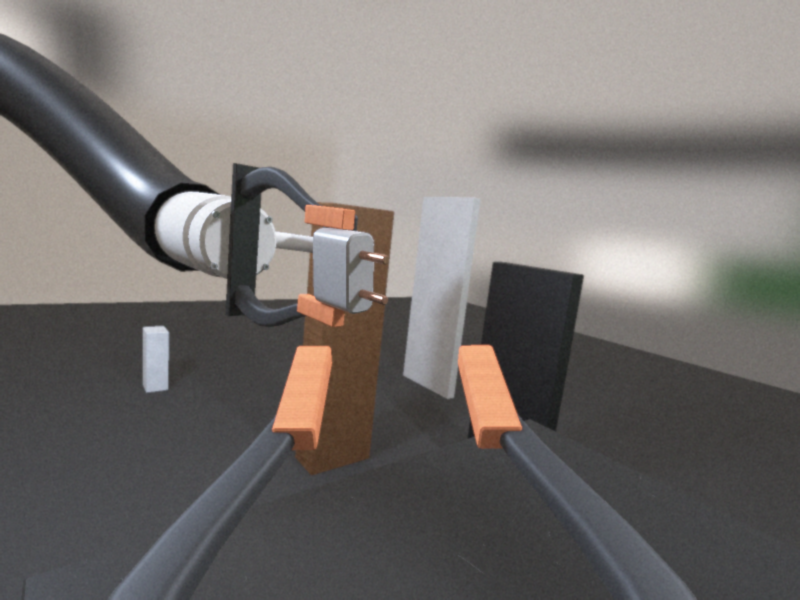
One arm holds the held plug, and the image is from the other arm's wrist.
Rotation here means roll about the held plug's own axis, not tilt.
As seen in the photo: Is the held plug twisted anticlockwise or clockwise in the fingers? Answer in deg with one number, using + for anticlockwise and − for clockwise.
+7

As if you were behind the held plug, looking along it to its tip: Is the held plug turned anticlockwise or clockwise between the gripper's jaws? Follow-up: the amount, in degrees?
Clockwise, 7 deg

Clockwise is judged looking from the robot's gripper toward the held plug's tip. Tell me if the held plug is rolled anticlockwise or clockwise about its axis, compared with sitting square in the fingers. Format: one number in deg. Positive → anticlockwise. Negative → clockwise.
-7
